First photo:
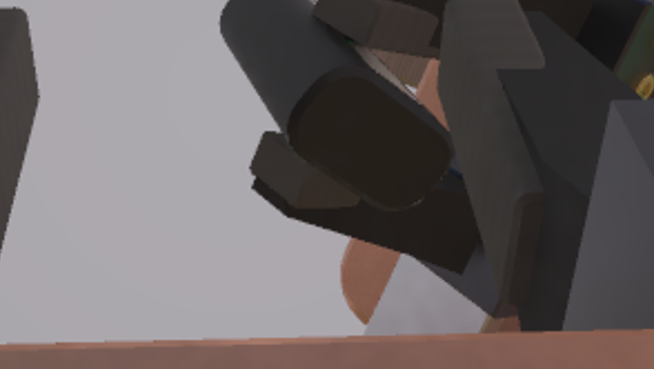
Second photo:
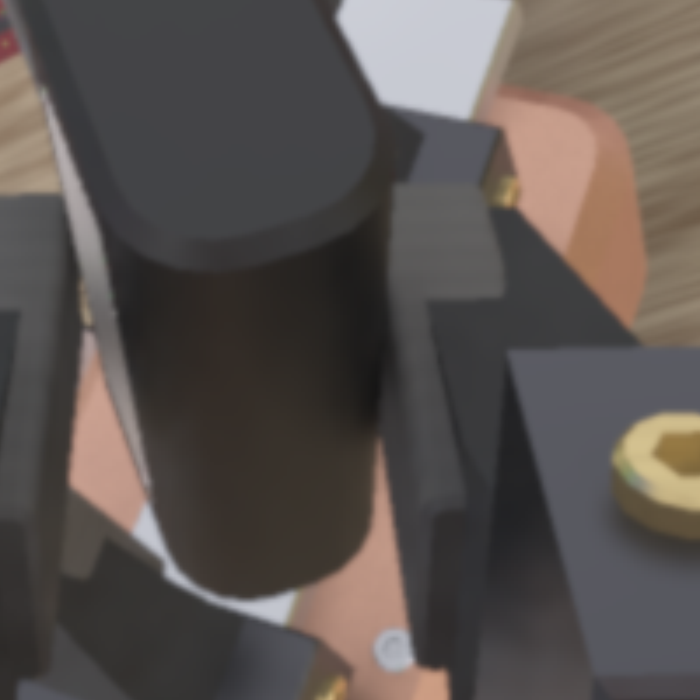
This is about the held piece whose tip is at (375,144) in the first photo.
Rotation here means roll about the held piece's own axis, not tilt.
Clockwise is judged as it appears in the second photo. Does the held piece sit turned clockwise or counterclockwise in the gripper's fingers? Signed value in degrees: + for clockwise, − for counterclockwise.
-18
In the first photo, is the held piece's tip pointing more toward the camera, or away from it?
toward
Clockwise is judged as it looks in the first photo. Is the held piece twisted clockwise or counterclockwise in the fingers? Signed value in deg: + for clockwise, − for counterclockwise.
18
